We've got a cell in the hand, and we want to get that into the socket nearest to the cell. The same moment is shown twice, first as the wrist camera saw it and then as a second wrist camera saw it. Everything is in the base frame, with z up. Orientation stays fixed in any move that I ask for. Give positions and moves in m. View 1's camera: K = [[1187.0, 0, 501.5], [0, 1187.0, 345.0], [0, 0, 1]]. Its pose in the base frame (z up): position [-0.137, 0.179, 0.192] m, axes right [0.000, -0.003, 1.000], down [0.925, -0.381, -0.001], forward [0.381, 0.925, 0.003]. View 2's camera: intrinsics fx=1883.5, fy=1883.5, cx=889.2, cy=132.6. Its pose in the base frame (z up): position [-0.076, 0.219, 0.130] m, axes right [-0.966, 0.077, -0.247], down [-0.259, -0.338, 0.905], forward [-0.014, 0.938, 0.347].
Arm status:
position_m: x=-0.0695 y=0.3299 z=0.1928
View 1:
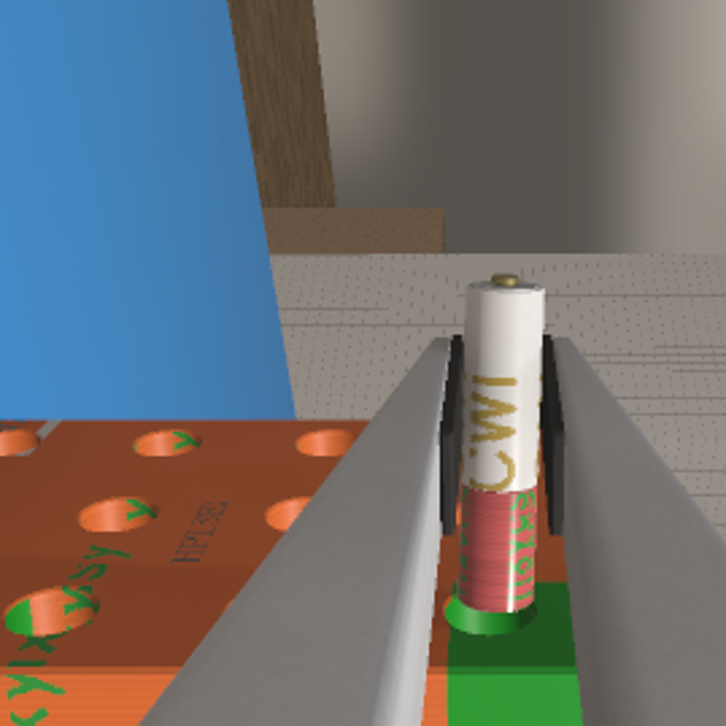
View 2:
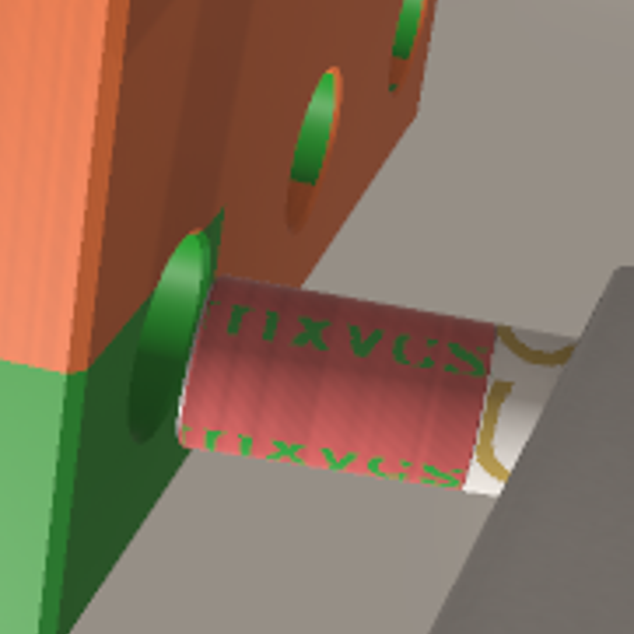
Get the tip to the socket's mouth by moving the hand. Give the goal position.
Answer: x=-0.0676 y=0.3303 z=0.1920
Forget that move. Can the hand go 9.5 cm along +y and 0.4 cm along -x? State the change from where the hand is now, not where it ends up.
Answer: x=-0.0040 y=0.0950 z=0.0000
